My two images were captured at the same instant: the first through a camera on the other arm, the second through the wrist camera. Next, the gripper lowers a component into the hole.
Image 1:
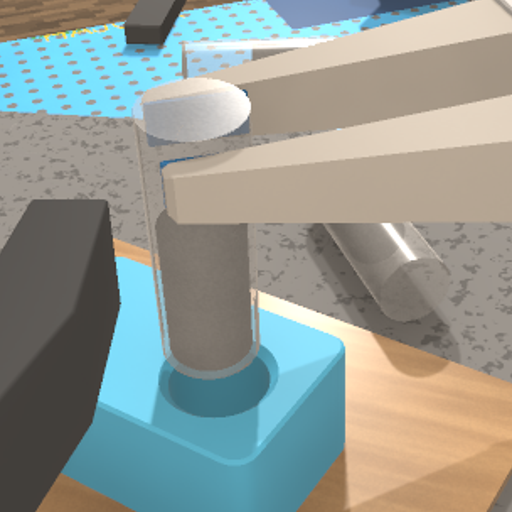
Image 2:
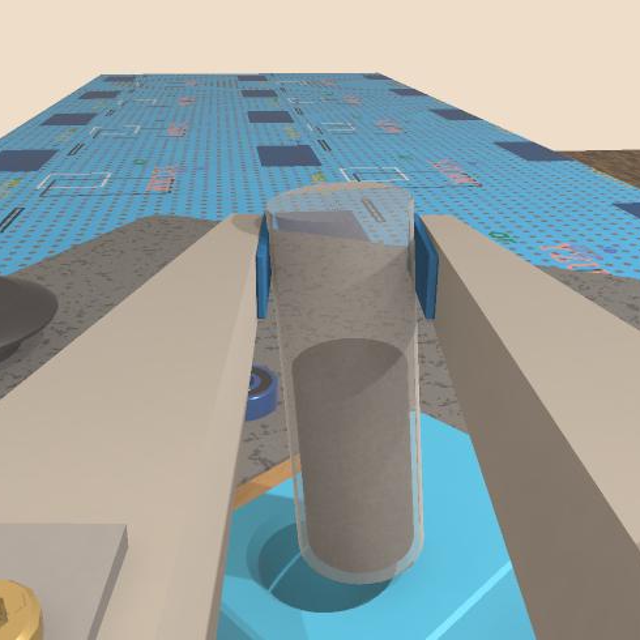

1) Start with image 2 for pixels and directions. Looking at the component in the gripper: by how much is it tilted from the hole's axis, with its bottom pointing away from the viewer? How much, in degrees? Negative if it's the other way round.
0

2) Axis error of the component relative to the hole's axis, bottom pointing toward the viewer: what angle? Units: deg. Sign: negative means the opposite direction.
0

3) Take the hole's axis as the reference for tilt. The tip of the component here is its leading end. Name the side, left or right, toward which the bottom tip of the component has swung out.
right

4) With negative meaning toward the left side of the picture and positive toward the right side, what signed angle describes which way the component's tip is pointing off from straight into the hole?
+5°
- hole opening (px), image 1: (218, 374)
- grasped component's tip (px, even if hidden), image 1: (211, 346)
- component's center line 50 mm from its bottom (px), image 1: (196, 167)
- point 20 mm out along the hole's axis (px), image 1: (211, 304)
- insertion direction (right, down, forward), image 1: [0.03, 0.81, 0.59]
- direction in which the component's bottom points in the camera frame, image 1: [0.00, 0.76, 0.65]
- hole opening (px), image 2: (321, 553)
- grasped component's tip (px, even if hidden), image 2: (361, 541)
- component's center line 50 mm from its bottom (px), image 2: (344, 282)
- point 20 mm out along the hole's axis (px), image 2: (323, 458)
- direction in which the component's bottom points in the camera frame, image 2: [0.08, 0.94, 0.32]
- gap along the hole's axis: 2.5 mm
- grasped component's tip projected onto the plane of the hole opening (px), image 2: (360, 552)
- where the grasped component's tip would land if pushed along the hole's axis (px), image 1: (212, 354)

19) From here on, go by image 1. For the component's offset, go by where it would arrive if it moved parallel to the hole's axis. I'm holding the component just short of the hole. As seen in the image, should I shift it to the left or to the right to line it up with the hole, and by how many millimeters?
To the right, 0.9 mm
